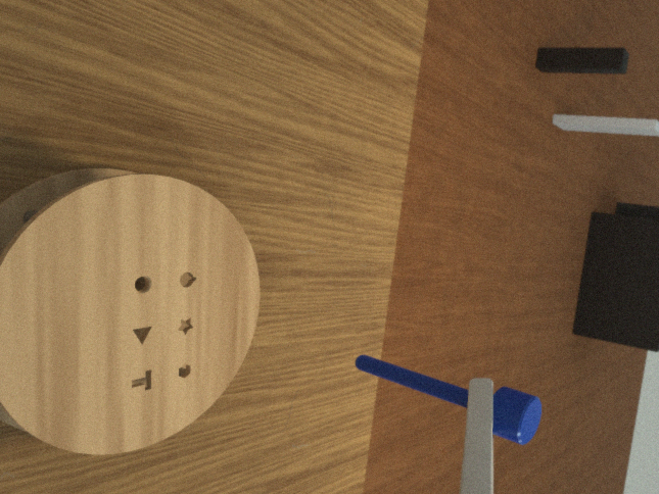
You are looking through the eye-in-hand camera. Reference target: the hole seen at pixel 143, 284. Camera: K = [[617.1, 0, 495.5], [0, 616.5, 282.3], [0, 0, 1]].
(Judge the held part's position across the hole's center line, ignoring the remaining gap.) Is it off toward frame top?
No
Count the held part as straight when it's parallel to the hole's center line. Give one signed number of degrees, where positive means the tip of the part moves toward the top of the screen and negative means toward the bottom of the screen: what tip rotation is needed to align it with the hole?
-3
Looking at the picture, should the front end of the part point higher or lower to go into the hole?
lower
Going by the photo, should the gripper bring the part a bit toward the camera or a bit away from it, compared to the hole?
A bit toward the camera, 4.3 mm.
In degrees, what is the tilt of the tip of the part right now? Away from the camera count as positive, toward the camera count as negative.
+2°
